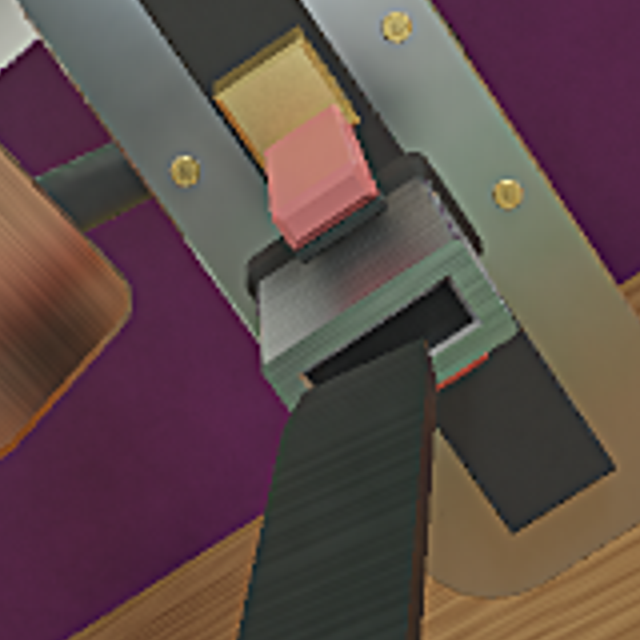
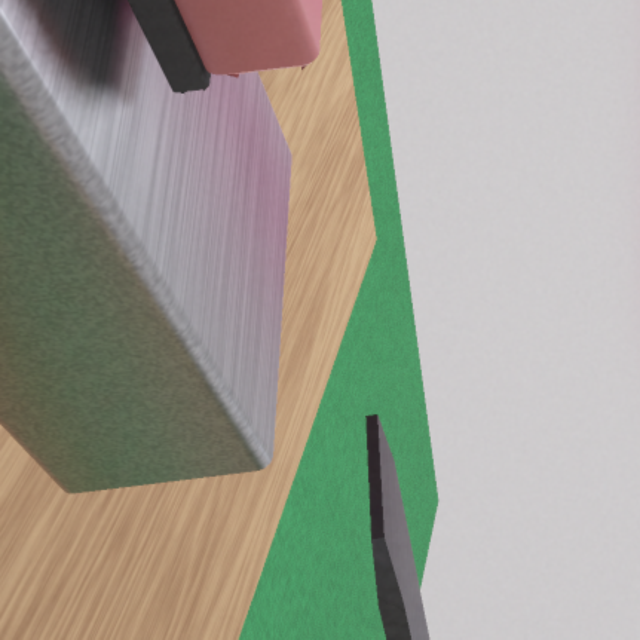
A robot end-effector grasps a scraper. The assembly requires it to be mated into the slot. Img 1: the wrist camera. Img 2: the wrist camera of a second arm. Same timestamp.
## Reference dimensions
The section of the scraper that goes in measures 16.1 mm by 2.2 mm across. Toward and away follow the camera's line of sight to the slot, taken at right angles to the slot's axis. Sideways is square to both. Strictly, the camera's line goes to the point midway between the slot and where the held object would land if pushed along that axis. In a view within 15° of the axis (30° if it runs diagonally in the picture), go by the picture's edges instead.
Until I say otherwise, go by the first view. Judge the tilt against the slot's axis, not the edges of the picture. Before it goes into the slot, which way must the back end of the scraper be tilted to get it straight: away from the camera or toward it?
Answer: The back end must be tilted 7.9° toward the camera.
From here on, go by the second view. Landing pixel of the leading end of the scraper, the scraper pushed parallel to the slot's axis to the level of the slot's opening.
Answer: (292, 301)
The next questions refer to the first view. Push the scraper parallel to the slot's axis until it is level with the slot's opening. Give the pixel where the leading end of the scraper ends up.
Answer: (348, 302)
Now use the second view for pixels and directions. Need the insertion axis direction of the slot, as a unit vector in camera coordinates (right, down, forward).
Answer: [-0.05, -0.58, -0.81]
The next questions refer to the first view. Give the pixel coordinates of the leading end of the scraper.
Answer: (364, 369)
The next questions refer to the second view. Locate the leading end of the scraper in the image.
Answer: (374, 473)
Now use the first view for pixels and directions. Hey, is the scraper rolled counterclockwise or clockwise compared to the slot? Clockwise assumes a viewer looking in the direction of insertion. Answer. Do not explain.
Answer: Clockwise
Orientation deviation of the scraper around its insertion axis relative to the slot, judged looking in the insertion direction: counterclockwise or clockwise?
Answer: clockwise
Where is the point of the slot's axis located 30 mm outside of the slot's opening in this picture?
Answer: (415, 433)
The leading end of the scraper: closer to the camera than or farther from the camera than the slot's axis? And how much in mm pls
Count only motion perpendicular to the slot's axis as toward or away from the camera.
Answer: 6.8 mm closer
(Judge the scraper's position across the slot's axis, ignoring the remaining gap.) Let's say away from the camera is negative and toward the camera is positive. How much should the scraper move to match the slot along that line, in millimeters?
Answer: -6.8 mm
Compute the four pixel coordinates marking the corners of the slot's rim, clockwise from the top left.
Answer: (304, 375), (447, 281), (475, 322), (333, 416)
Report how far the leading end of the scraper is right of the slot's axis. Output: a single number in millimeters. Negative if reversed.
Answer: -3.2
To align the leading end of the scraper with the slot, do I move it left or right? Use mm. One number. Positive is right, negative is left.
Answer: 3.2
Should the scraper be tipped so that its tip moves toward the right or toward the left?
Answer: Its tip should move toward the left.
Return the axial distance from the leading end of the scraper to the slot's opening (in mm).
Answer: 26.5
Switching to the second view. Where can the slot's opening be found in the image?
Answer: (186, 305)
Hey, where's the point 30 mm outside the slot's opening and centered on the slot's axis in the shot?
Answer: (299, 493)
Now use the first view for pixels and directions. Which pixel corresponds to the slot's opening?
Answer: (389, 349)
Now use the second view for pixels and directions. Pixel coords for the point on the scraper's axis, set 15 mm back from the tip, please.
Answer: (396, 574)
